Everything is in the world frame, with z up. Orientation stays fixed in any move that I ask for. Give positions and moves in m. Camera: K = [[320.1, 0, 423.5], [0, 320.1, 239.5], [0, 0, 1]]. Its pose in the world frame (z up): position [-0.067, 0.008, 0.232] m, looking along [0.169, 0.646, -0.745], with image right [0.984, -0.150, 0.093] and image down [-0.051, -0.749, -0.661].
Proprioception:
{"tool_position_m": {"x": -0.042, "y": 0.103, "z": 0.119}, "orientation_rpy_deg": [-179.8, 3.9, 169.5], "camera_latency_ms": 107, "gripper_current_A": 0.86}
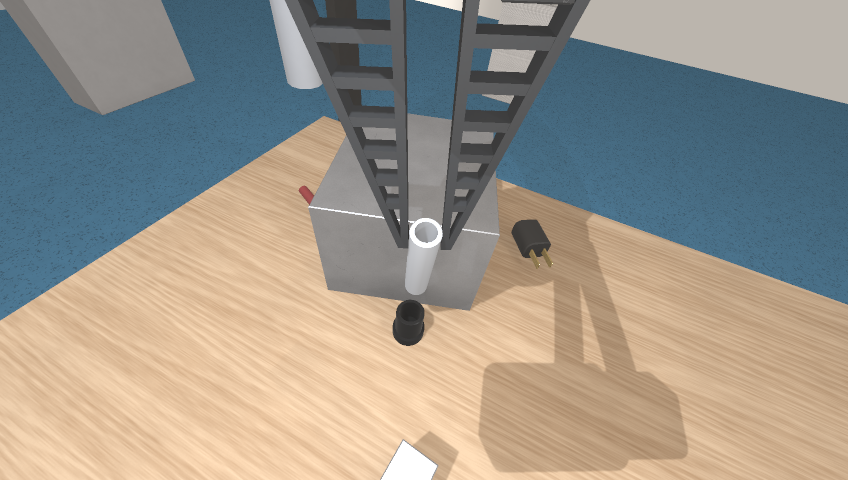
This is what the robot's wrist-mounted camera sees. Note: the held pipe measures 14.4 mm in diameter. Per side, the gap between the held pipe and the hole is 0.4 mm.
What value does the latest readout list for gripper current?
0.86 A

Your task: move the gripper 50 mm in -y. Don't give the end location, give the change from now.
{"x": 0.000, "y": -0.050, "z": 0.000}

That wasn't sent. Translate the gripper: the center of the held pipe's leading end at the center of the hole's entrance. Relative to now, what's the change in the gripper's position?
{"x": -0.002, "y": -0.003, "z": -0.030}
